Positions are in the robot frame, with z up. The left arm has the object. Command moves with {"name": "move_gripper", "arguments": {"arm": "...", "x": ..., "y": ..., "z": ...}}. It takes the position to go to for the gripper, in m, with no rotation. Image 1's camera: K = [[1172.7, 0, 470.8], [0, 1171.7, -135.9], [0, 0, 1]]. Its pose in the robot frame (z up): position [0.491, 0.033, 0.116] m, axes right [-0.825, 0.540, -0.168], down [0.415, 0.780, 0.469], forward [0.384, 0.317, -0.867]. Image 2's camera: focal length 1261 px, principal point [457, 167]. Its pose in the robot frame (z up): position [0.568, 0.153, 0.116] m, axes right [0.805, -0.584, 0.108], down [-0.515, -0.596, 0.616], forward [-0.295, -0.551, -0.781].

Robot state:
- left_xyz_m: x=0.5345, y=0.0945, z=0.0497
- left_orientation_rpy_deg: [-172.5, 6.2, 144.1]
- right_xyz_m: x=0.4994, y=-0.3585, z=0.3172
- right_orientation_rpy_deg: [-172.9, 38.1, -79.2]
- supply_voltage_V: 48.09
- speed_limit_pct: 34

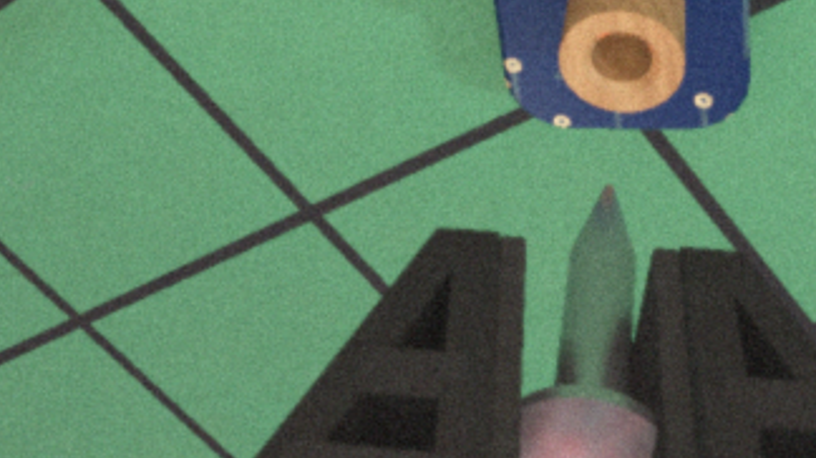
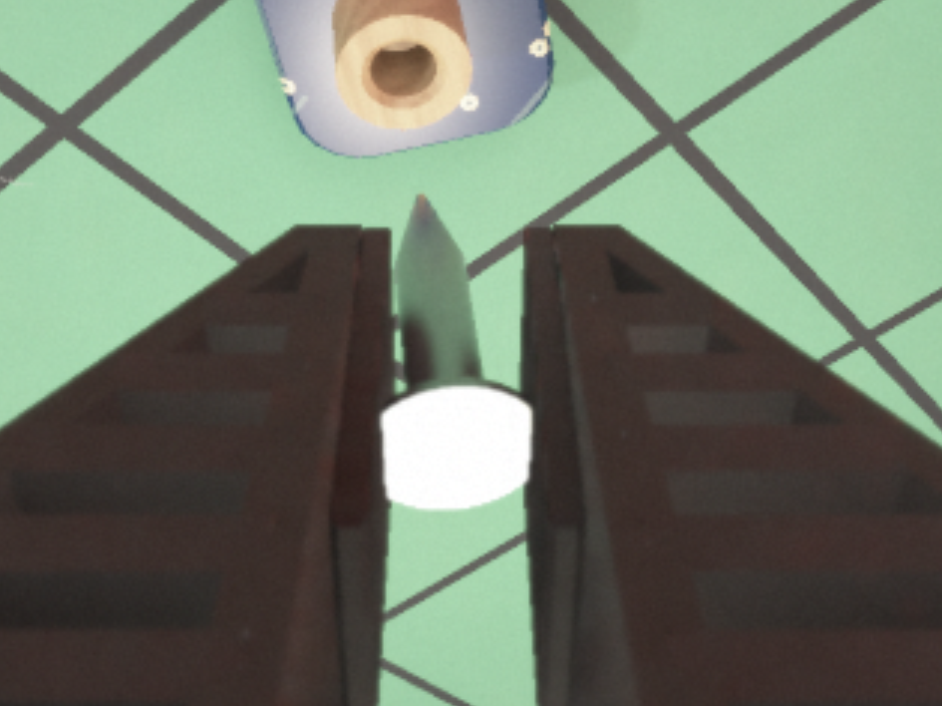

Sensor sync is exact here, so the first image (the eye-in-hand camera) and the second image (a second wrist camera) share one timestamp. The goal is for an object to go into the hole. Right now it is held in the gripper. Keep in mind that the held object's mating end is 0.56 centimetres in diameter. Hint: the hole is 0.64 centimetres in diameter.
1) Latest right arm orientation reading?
[-172.9, 38.1, -79.2]
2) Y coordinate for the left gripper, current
0.0945
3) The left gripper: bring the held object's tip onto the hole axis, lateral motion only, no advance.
{"name": "move_gripper", "arguments": {"arm": "left", "x": 0.5345, "y": 0.0945, "z": 0.0497}}
